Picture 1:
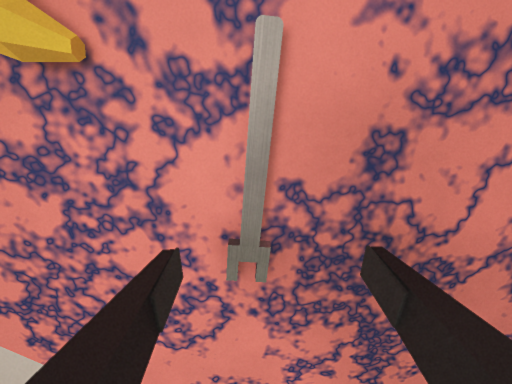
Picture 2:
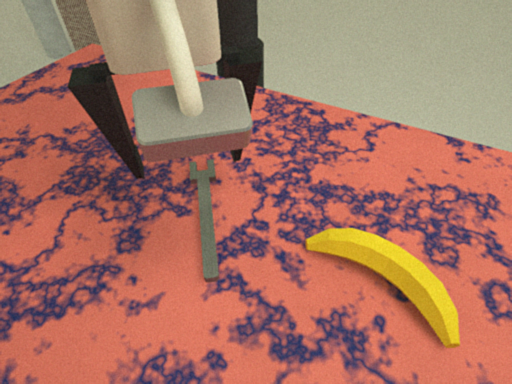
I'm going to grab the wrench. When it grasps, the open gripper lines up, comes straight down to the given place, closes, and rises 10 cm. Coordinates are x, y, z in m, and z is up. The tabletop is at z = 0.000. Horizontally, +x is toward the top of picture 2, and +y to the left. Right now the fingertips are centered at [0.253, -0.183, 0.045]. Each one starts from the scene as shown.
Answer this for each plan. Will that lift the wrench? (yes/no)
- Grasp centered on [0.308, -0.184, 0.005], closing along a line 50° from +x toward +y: no
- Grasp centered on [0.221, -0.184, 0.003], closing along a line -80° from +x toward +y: yes
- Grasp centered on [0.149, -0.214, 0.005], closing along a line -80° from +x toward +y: yes
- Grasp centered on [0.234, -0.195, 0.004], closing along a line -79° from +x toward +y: yes
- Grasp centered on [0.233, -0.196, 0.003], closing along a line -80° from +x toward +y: yes
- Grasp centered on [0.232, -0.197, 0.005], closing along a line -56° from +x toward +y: yes
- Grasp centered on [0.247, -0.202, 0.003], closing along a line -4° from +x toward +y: no
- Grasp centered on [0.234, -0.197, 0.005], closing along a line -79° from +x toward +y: yes
